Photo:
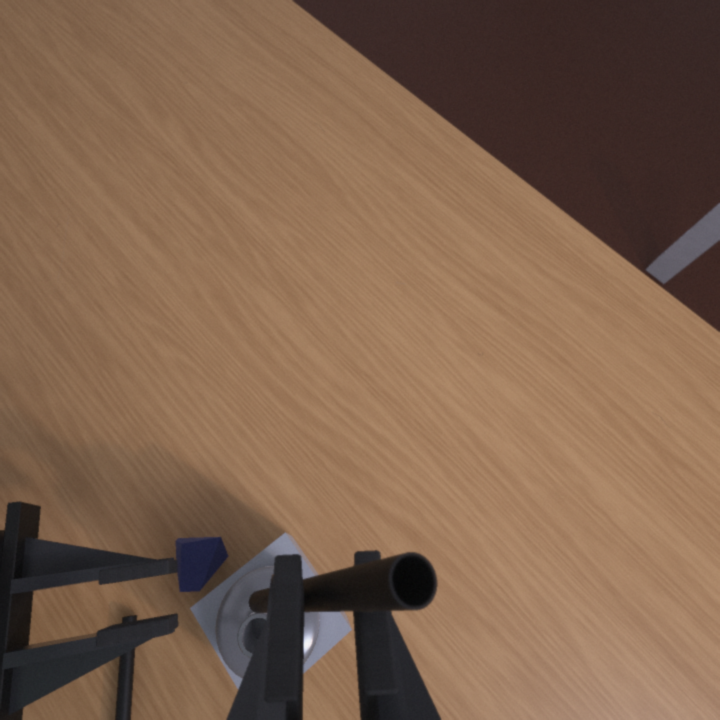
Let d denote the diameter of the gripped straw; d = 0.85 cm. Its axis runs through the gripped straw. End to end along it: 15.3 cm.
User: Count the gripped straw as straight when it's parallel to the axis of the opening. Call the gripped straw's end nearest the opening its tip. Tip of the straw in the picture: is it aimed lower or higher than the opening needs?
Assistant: lower
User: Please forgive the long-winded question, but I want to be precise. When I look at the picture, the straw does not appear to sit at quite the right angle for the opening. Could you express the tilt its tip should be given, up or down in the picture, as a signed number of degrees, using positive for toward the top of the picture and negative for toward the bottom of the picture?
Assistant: +6°
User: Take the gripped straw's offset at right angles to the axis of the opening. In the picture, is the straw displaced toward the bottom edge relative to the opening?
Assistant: No
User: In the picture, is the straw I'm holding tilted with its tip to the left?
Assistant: Yes
